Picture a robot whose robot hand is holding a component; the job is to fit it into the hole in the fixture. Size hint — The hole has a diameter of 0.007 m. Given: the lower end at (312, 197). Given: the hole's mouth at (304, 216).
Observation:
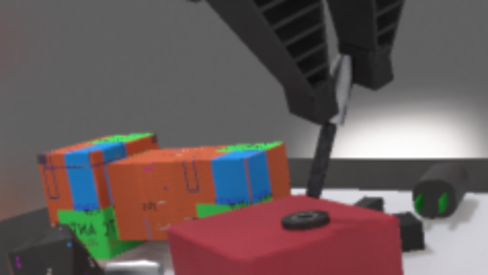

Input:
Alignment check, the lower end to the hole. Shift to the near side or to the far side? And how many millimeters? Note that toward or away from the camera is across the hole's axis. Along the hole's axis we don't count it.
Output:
Can't tell exactly from this view: somewhere between 18.0 mm to the near side and 3.0 mm to the near side. I'd look again from closer, or from another side.
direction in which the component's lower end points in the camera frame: [-0.23, 0.97, 0.09]
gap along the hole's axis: 5.1 mm
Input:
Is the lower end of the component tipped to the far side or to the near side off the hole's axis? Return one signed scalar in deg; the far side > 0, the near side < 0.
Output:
-8
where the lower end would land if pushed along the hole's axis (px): (314, 210)
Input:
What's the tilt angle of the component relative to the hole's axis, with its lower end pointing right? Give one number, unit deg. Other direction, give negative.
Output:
-20
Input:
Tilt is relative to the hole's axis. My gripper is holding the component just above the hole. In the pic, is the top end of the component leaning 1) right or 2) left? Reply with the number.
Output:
1
